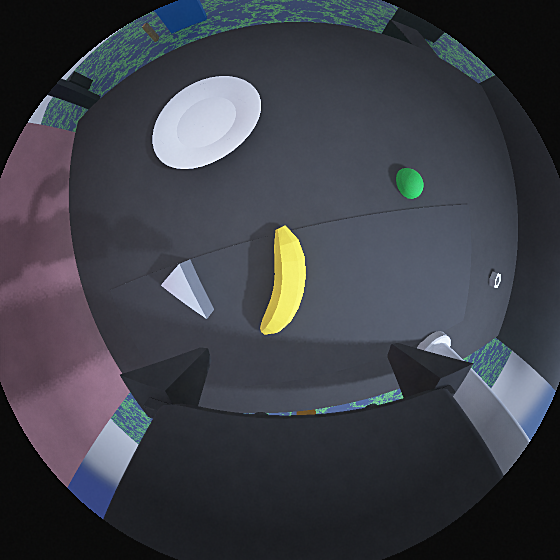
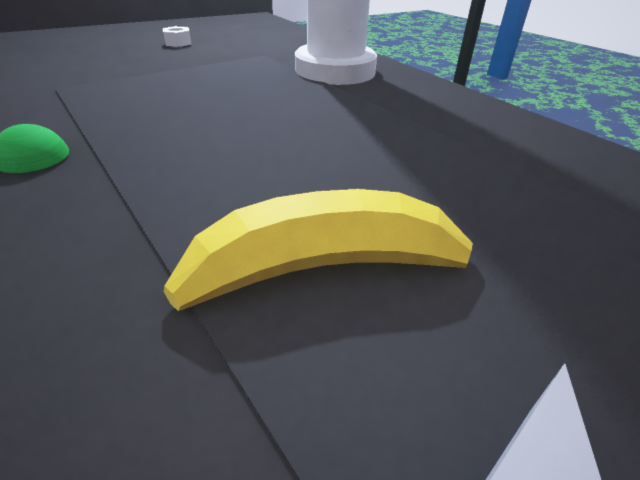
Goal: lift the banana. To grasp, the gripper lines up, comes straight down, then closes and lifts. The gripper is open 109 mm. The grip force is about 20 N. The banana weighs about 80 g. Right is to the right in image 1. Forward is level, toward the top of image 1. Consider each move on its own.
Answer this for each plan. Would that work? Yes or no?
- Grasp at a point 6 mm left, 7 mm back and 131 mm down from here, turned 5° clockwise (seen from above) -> Yes
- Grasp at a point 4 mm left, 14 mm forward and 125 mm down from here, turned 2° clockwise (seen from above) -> Yes
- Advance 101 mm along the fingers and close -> No
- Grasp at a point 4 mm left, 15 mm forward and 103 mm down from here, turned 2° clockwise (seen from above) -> No
